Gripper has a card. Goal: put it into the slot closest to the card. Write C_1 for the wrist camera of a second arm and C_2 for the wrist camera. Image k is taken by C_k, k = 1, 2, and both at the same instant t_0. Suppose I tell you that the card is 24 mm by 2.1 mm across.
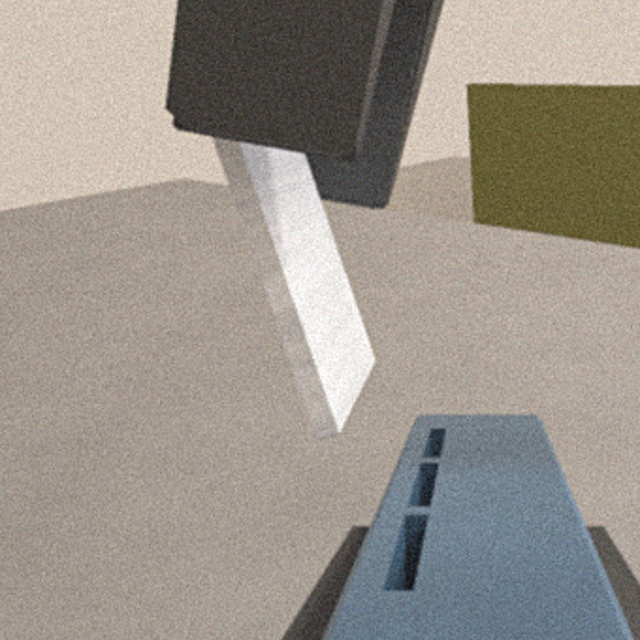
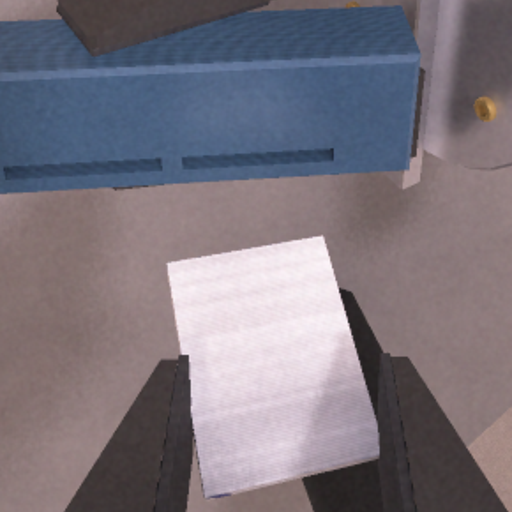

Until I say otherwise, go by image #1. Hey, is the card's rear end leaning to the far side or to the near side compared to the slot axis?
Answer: Near side
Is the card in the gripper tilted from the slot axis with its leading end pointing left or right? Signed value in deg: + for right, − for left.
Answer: 19
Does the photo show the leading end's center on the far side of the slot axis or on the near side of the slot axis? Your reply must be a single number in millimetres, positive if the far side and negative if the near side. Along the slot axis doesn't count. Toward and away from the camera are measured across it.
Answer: 3.5
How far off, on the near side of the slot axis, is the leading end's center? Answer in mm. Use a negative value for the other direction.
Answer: -3.5
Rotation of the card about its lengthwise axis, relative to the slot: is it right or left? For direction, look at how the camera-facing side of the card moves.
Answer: Left
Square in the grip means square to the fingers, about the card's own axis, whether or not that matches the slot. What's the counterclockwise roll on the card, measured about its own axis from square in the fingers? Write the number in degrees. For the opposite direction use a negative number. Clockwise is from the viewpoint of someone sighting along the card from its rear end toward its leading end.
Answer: -6
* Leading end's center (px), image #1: (350, 396)
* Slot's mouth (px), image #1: (408, 547)
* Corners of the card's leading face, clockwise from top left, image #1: (358, 367), (375, 362), (340, 434), (317, 441)
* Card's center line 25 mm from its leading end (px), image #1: (269, 161)
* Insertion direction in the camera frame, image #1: [0.00, 0.99, -0.10]
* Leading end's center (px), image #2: (246, 251)
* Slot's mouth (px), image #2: (258, 159)
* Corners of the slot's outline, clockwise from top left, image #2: (181, 156), (333, 148), (333, 161), (182, 169)
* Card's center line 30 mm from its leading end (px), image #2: (293, 460)
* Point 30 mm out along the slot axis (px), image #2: (272, 305)
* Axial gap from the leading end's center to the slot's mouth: 13.9 mm
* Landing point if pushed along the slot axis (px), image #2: (241, 189)
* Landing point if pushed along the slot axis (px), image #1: (348, 539)
